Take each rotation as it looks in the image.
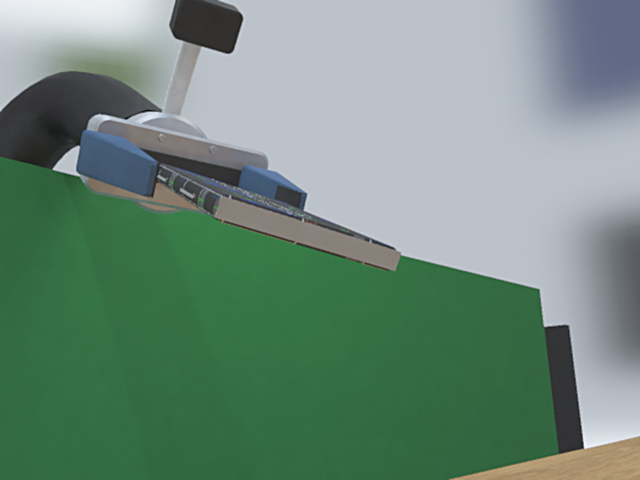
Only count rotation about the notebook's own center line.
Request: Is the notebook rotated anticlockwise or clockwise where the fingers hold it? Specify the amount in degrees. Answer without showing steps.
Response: clockwise, 6.0°
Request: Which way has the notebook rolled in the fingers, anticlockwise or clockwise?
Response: clockwise
